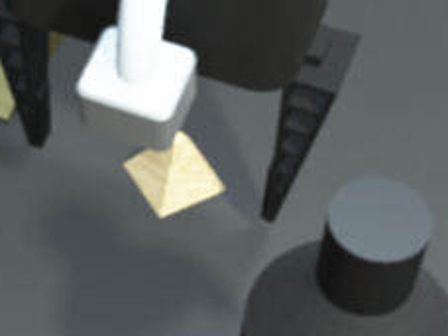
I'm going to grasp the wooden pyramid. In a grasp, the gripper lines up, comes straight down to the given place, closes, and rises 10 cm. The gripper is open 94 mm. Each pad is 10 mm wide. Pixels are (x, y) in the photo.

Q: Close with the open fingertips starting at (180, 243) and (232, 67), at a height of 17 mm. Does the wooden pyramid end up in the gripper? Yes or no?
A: No
